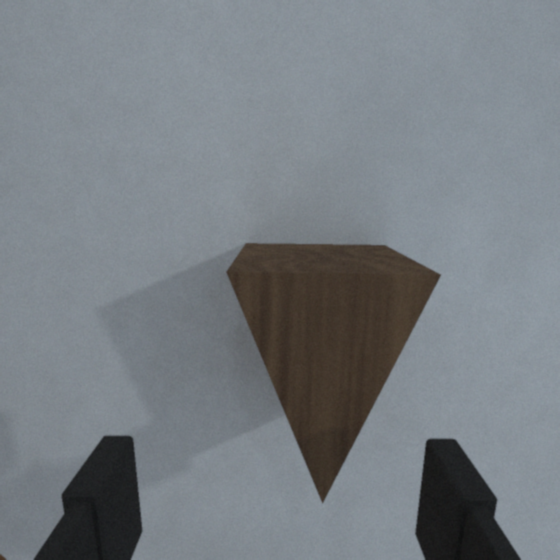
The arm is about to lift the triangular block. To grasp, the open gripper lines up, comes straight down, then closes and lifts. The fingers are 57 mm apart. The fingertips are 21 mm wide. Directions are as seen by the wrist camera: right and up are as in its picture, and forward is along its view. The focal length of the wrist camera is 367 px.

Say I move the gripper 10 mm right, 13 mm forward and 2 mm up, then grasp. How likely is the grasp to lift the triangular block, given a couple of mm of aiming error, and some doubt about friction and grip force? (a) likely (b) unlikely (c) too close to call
c

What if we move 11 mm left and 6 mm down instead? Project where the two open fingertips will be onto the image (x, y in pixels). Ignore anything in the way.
[83, 516] and [363, 519]

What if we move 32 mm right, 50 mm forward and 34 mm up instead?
[288, 303] and [456, 304]

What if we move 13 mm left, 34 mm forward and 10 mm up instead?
[140, 386] and [331, 388]

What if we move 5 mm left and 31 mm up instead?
[115, 333] and [396, 335]

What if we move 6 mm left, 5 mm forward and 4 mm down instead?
[120, 491] and [382, 494]
